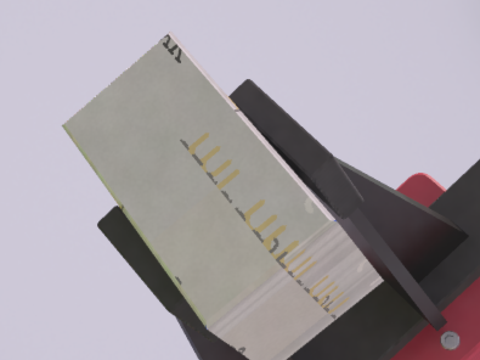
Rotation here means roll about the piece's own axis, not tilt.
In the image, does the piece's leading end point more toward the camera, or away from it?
Toward
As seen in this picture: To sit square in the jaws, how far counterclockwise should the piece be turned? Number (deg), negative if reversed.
4
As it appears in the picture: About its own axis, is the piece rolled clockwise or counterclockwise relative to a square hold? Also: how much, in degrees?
4° clockwise
